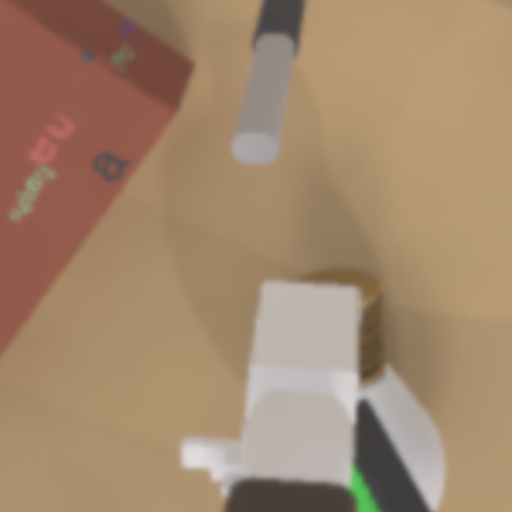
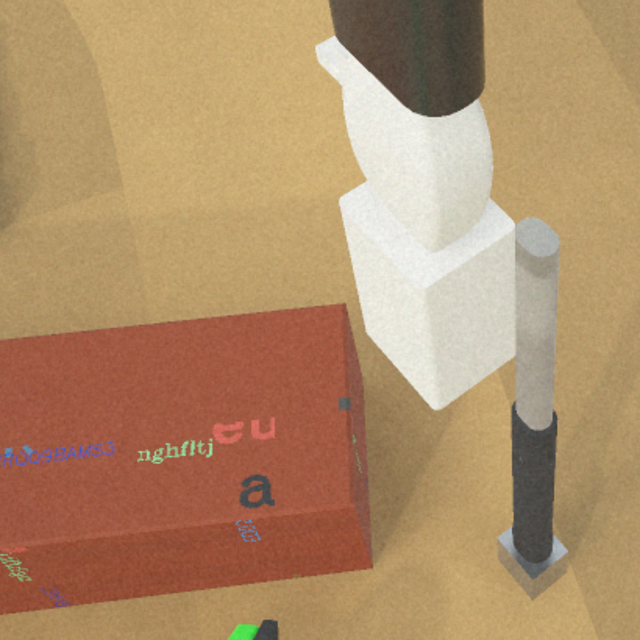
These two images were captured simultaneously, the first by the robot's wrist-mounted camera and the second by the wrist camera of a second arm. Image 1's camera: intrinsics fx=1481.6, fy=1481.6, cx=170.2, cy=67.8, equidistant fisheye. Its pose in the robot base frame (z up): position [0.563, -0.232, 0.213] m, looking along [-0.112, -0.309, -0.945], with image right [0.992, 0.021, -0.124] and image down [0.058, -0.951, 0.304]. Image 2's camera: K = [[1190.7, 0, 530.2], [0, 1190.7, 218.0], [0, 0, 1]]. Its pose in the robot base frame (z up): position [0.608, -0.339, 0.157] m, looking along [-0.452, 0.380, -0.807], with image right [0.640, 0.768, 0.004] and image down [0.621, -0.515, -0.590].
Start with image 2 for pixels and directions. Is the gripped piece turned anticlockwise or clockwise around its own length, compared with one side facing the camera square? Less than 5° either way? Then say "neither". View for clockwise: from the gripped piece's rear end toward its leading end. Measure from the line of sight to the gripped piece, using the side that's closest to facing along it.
anticlockwise
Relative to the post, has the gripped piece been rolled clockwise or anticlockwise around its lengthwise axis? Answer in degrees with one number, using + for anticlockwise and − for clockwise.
0
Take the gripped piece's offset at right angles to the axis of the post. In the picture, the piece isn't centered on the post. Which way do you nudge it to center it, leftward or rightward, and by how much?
Rightward, 10 mm
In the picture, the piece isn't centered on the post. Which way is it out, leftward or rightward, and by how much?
Leftward, 10 mm
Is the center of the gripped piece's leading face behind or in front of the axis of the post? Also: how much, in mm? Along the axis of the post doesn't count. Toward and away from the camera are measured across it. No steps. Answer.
in front, 16 mm
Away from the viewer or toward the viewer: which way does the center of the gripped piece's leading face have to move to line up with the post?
away
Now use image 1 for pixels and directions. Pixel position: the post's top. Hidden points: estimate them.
[255, 148]
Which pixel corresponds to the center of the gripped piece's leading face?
[308, 319]
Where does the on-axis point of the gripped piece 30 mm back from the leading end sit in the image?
[295, 463]
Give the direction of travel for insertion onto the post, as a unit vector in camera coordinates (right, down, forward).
[0.12, -0.30, 0.94]
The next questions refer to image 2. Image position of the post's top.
[536, 237]
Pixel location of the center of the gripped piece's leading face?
[441, 342]
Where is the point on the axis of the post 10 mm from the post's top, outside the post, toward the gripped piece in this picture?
[537, 177]
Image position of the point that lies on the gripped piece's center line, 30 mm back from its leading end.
[416, 124]
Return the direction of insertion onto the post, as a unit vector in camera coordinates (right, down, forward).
[0.00, 0.59, 0.81]
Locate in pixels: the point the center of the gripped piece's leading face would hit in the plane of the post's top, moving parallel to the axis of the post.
[445, 381]
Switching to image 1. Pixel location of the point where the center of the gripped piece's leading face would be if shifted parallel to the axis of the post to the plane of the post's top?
[311, 291]
